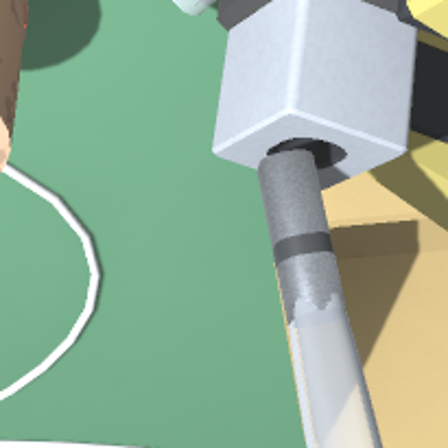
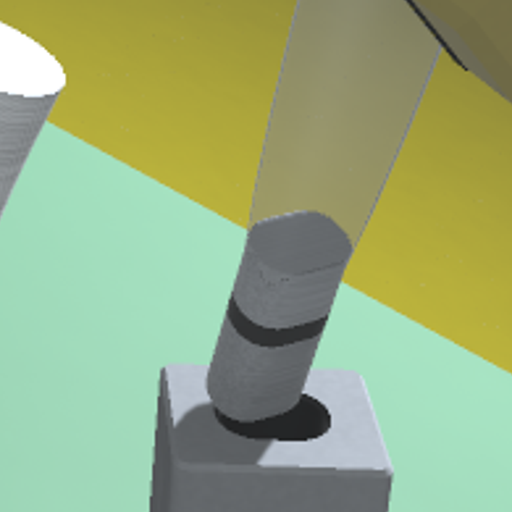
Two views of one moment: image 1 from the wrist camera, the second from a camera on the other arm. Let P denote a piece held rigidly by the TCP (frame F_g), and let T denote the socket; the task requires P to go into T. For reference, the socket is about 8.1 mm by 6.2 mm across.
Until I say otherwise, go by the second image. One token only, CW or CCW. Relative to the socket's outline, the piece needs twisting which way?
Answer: CW
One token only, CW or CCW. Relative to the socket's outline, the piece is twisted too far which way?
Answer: CCW
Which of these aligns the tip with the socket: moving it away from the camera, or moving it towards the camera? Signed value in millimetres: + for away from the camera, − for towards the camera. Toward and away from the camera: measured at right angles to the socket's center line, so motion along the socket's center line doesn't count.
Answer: -1.4
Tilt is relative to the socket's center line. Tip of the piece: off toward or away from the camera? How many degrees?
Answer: Away, 16°
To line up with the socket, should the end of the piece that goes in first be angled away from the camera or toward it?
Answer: toward
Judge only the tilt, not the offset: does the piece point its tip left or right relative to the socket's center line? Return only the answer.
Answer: Left
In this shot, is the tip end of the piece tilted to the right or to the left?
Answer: It's tilted to the left.
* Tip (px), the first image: (284,161)
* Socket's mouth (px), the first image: (306,154)
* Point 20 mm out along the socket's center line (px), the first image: (284,345)
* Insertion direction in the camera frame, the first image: [0.16, -0.91, 0.39]
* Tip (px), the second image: (252,390)
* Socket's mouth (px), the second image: (272,414)
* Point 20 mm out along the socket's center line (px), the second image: (297,176)
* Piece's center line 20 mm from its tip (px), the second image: (312,204)
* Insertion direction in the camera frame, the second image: [-0.03, 0.93, 0.38]
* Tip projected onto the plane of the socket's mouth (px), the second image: (251,401)
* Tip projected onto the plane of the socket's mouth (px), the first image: (285,153)
